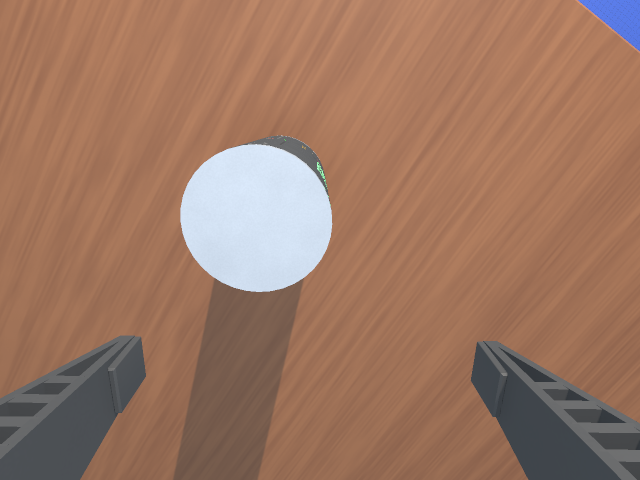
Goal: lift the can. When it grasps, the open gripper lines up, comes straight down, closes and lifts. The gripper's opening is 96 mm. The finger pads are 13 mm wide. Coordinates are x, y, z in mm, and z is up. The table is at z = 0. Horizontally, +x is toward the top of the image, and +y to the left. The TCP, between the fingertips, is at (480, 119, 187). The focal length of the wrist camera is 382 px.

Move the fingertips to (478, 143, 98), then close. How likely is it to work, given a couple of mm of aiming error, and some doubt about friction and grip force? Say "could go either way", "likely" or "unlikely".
could go either way

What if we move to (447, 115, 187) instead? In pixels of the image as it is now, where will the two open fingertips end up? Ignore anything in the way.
(171, 445) and (474, 448)

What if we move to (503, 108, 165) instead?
(197, 254) and (486, 259)

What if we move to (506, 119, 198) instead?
(112, 288) and (501, 295)
